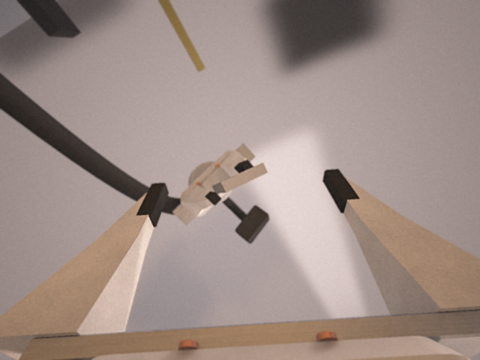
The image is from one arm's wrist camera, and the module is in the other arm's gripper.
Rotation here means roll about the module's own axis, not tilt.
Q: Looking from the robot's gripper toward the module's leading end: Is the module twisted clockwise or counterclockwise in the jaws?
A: counterclockwise
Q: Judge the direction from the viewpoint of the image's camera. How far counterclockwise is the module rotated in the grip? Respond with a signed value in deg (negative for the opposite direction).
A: -20
